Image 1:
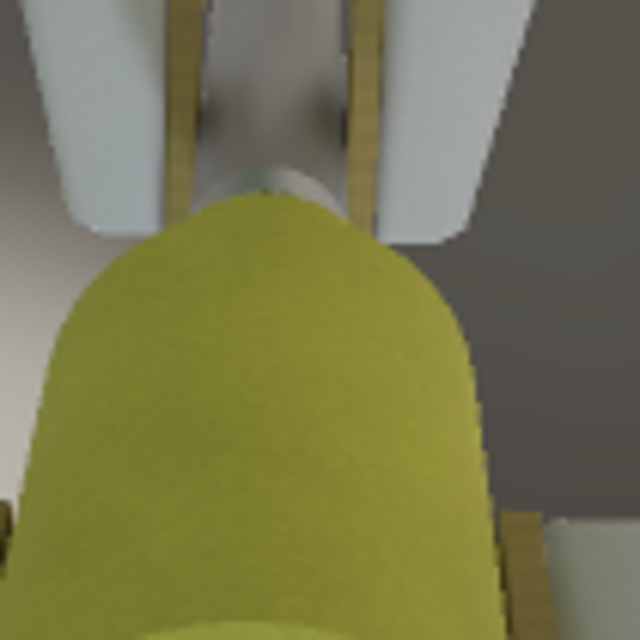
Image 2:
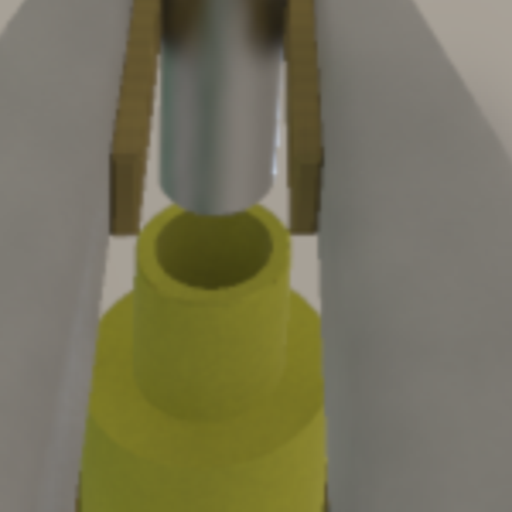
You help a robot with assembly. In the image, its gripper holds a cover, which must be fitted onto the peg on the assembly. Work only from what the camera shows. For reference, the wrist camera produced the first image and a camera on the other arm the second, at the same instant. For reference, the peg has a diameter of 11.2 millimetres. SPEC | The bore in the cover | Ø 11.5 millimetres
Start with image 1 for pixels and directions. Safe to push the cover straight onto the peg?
Yes. It's lined up and straight, so guide it straight on.
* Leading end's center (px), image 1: (265, 297)
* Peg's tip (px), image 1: (267, 248)
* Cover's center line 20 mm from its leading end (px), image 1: (259, 449)
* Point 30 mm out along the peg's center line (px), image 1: (258, 470)
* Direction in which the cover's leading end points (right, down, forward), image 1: [-0.09, -0.36, 0.93]
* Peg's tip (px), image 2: (216, 184)
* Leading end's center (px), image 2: (214, 245)
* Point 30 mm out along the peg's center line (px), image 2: (206, 417)
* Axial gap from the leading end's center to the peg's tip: 7.5 mm
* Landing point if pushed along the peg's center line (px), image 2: (216, 183)
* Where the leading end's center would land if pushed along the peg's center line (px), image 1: (267, 249)
